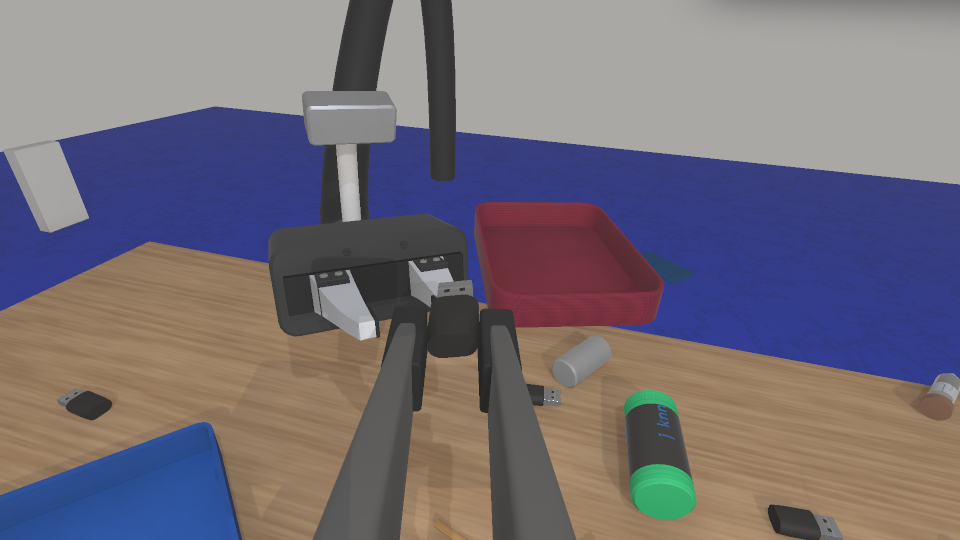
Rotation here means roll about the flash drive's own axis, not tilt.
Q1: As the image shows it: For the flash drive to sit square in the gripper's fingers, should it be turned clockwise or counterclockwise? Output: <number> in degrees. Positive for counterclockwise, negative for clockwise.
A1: -9
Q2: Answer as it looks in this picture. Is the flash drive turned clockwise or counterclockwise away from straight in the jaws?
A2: counterclockwise
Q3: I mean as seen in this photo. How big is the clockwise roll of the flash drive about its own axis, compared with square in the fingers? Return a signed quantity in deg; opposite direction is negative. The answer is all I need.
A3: -9
